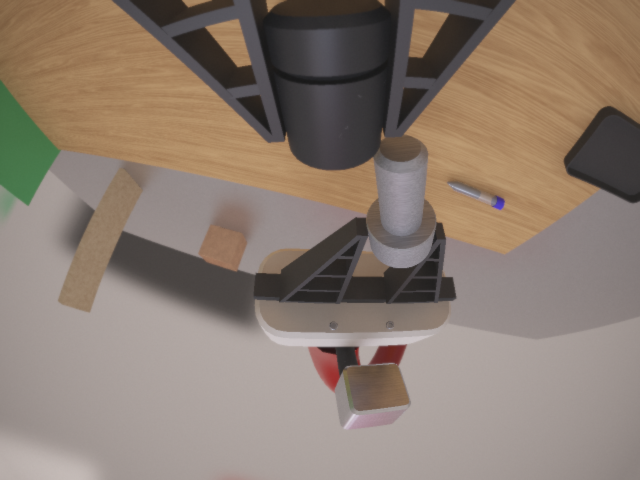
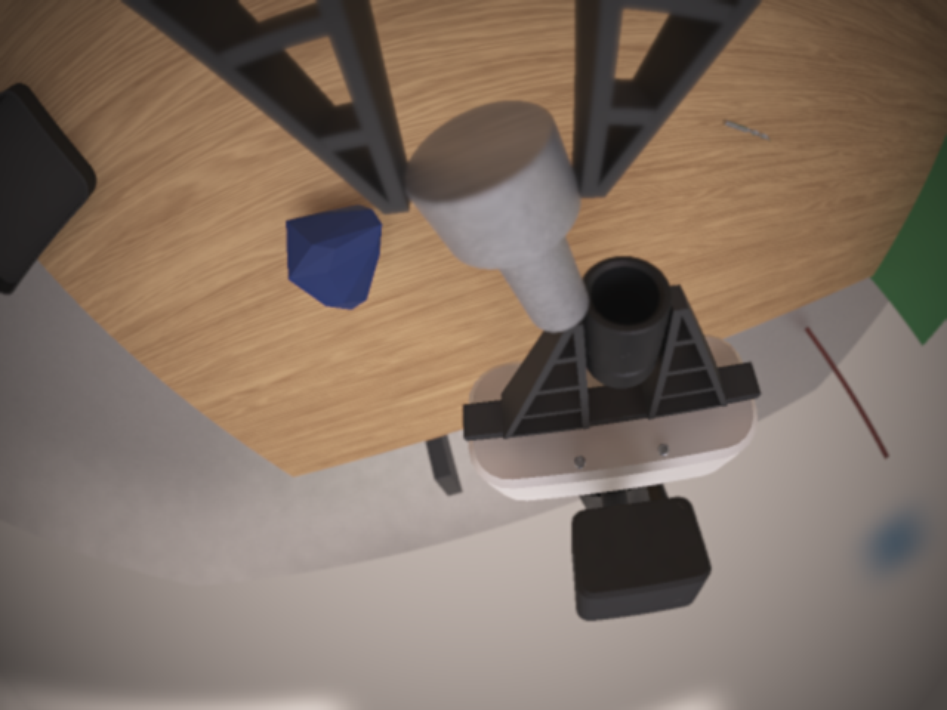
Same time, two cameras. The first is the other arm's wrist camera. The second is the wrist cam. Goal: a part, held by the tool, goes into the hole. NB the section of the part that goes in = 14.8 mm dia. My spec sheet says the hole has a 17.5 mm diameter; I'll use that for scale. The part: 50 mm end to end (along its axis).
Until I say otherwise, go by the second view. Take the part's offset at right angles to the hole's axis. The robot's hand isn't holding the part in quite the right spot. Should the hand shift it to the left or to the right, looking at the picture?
It should shift it to the right.

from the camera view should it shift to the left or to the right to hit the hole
to the right

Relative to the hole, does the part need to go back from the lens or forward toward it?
Back from the lens, 5.2 mm.

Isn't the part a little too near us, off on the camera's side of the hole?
Yes

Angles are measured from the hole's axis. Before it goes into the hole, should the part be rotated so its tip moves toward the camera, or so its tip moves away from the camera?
It should be rotated so its tip moves toward the camera.

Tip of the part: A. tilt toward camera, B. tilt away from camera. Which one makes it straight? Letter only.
A

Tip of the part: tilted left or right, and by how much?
Right by 9°
